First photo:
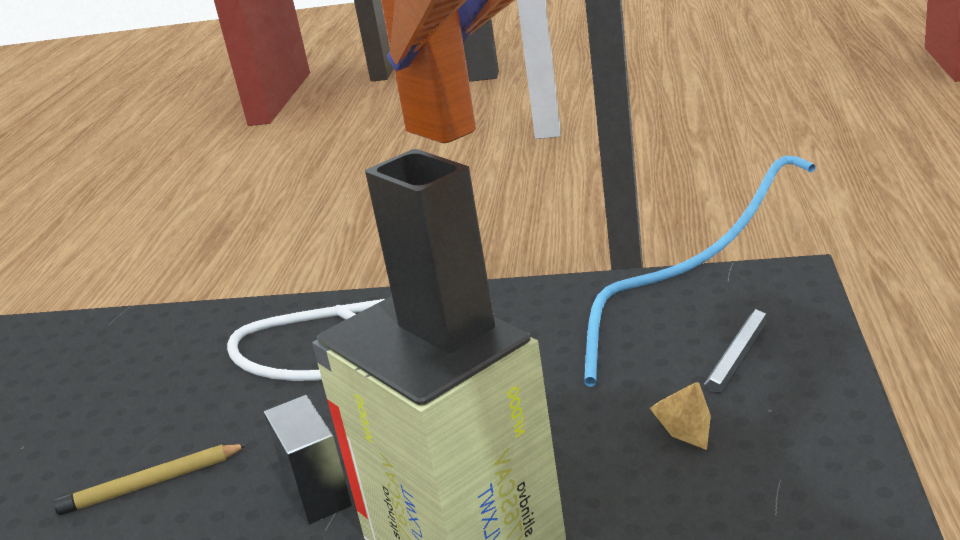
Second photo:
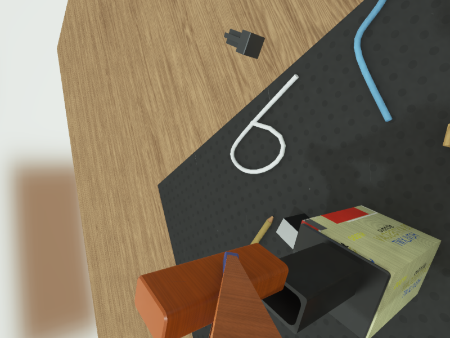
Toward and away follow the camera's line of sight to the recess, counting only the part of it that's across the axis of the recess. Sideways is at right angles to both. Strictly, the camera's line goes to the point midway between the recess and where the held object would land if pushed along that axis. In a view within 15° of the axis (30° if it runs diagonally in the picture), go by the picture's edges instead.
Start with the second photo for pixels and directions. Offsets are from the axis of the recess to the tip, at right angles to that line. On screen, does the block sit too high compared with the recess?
Yes
